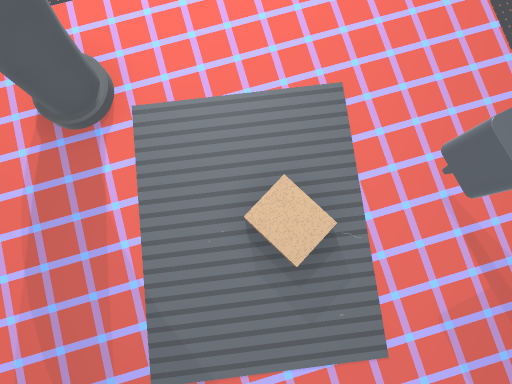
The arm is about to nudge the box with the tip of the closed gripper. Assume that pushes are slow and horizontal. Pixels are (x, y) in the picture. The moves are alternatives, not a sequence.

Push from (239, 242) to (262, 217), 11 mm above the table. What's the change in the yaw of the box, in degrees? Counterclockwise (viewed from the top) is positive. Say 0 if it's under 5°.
-18

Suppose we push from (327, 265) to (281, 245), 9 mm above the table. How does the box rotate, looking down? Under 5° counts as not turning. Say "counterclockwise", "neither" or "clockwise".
clockwise

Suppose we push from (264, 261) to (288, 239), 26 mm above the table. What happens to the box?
It slides, and turns counterclockwise by about 15° (seen from above).

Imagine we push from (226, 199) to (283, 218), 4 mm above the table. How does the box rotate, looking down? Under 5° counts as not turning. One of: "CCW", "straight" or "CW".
straight

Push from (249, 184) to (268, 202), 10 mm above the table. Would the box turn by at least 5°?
No

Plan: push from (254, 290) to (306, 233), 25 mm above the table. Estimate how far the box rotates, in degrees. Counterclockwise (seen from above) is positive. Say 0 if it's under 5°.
33

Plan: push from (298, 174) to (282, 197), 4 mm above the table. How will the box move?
It slides, and turns counterclockwise by about 15° (seen from above).

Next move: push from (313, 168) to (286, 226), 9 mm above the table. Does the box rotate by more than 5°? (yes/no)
no

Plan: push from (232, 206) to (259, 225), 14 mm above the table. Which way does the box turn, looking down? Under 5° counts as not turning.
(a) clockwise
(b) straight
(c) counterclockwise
c

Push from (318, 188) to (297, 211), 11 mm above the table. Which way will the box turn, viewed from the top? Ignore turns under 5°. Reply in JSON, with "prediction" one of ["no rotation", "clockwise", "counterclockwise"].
{"prediction": "no rotation"}

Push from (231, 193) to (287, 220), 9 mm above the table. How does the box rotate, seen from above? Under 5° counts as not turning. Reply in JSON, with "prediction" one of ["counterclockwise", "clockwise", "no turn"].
{"prediction": "no turn"}
